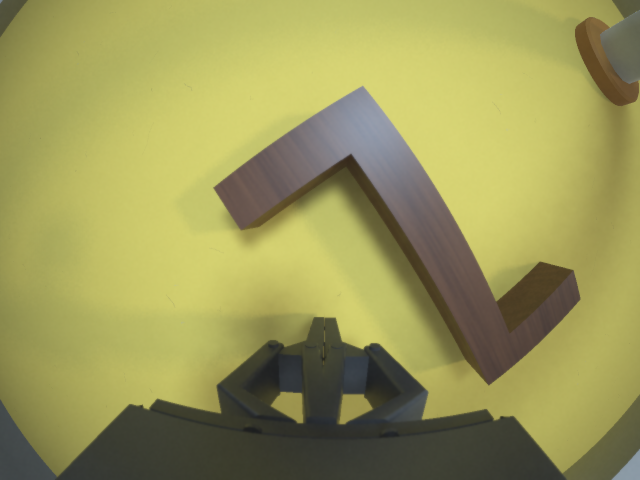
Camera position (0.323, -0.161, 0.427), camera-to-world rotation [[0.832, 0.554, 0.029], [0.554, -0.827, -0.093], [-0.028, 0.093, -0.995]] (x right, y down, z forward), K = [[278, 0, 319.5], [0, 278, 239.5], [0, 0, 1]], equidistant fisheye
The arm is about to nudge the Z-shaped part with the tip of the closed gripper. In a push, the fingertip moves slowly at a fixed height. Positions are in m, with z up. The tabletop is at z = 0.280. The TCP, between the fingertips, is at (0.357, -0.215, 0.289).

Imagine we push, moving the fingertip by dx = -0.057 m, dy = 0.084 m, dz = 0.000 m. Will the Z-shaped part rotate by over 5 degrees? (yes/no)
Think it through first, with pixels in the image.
The push goes from (324, 333) to (323, 138).
In the image, it goes mostly up.
The center of mass is at (434, 250). Projected to the push's height, it's at (429, 248).
The push's line passes left of the center of mass.
Pushing up, left of the center of mass, turns it clockwise.
Answer: yes
